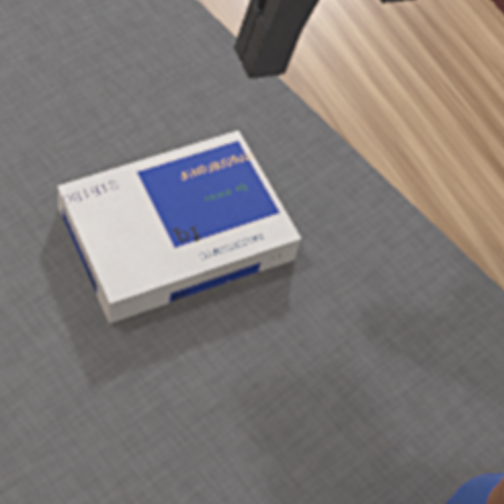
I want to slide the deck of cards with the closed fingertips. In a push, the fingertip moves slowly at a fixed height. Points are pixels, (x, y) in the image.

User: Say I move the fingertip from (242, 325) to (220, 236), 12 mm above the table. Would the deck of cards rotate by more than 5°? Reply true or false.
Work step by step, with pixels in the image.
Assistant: In the image, it goes mostly up.
The center of mass is at (176, 223).
The push's line passes right of the center of mass.
Pushing up, right of the center of mass, turns it counterclockwise.
Answer: true
